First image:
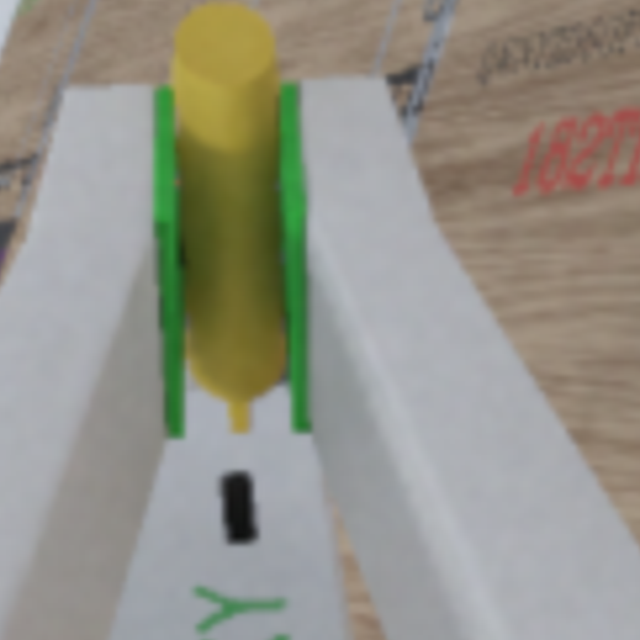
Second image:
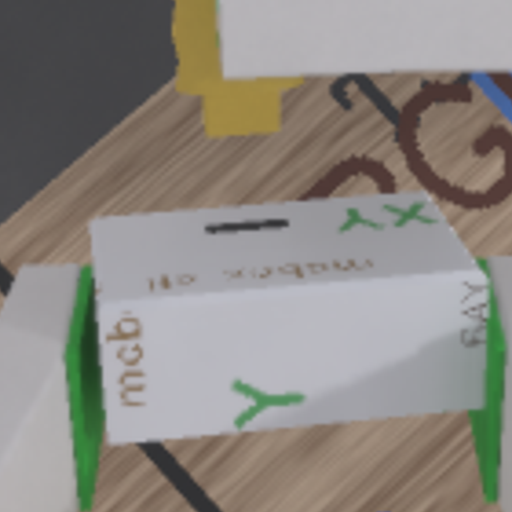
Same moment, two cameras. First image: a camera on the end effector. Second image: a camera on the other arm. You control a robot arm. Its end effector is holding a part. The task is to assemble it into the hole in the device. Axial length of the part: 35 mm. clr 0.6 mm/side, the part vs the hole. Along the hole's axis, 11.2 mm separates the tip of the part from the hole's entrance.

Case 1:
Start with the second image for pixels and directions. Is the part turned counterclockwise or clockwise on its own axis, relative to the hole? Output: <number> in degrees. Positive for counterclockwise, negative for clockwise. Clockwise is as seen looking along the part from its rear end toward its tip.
0
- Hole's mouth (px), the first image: (238, 507)
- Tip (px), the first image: (237, 403)
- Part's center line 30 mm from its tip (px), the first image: (226, 96)
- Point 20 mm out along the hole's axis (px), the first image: (231, 318)
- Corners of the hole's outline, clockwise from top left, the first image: (218, 472), (251, 470), (259, 543), (225, 545)
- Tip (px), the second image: (242, 132)
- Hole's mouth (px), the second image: (247, 226)
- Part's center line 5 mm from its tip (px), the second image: (240, 90)
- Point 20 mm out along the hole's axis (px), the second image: (238, 57)
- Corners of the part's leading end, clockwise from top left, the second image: (206, 133), (277, 128), (279, 132), (207, 137)
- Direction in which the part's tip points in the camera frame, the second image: [0.04, 0.94, 0.34]
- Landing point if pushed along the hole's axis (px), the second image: (247, 225)
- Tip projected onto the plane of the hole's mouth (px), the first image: (241, 507)
